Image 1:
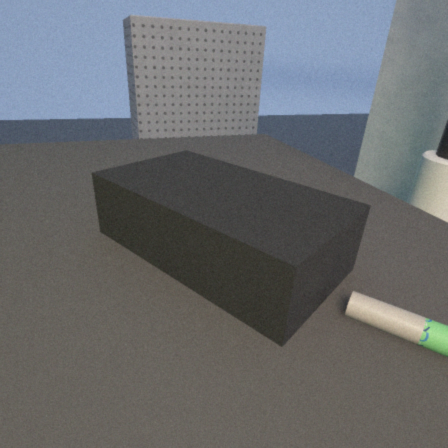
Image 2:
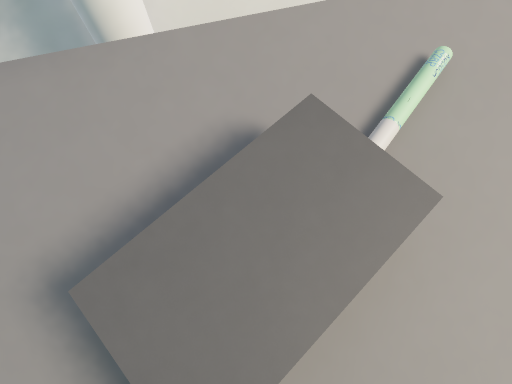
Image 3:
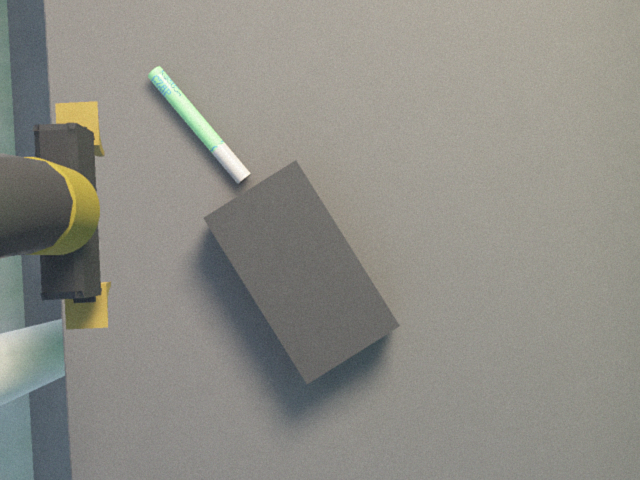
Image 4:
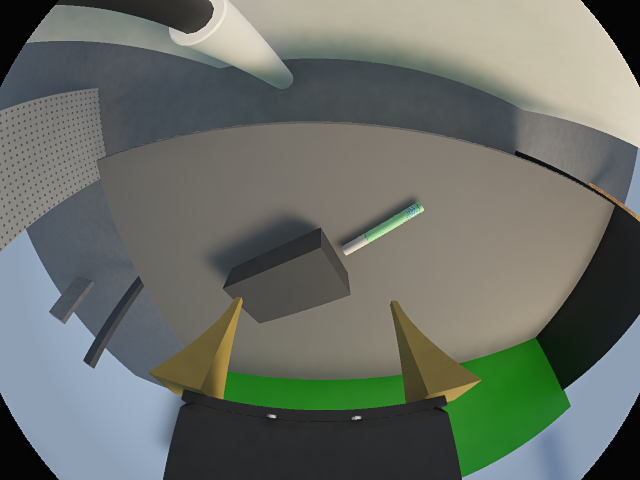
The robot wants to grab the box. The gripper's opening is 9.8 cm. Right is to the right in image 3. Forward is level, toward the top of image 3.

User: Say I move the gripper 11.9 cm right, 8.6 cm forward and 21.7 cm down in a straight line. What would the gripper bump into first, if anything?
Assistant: The box
